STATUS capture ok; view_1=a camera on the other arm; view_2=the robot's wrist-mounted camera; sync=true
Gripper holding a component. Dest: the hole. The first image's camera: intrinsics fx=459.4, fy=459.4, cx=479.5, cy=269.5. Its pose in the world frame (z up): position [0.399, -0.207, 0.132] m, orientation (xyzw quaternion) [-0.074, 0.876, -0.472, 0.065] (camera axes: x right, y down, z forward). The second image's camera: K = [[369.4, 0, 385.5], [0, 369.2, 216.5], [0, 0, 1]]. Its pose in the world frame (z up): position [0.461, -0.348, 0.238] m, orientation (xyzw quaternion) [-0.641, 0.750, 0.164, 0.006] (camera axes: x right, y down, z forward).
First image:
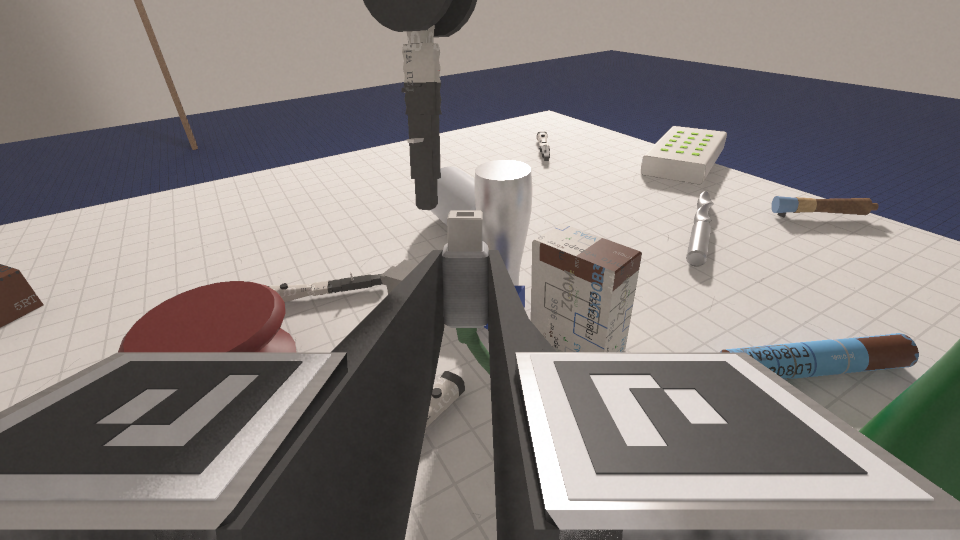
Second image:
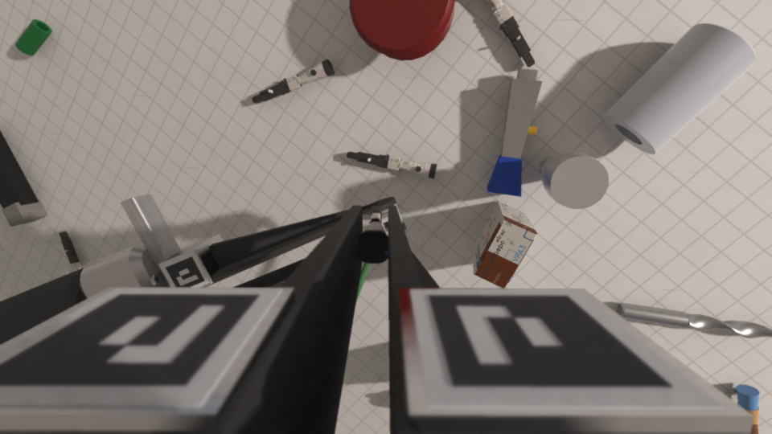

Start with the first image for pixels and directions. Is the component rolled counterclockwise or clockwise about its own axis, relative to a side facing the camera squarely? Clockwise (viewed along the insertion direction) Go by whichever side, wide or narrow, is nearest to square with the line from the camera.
Clockwise
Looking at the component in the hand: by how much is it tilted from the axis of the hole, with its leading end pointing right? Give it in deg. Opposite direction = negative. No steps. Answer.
-0.1
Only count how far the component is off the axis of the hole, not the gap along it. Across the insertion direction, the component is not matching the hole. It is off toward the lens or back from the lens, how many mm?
Toward the lens, 1.1 mm.
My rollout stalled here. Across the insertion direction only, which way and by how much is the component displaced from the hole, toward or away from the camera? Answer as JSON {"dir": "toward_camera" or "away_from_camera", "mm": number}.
{"dir": "toward_camera", "mm": 1.1}
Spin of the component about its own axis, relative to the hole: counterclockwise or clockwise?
Clockwise
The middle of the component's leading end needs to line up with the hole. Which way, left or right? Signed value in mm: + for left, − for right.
-9.2
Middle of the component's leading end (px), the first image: (427,208)
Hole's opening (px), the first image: (465,214)
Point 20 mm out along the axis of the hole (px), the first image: (464,129)
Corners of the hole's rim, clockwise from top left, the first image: (457,212), (474,212), (473,216), (456,216)
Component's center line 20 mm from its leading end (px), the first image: (423,121)
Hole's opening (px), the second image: (388,226)
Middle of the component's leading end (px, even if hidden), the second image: (377,209)
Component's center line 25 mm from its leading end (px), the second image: (376,221)
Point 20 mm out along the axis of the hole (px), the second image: (388,237)
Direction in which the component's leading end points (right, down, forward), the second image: [-0.01, -0.20, 0.98]
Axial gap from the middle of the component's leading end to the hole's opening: 1.8 mm
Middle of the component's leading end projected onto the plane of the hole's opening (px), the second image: (377,208)
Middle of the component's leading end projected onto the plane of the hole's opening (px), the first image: (427,215)
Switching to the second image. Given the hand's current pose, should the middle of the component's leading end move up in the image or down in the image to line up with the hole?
Down
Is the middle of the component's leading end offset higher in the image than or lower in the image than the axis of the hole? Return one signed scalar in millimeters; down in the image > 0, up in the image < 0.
-7.8
